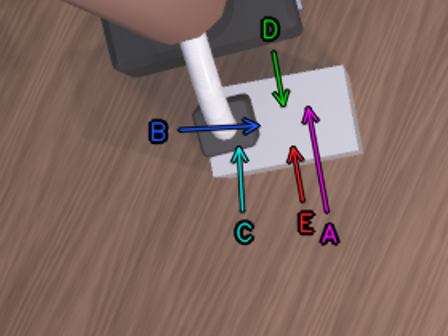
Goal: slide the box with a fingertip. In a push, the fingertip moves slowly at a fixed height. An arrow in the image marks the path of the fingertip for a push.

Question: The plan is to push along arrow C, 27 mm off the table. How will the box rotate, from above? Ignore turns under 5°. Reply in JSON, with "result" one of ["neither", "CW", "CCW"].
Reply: {"result": "CW"}
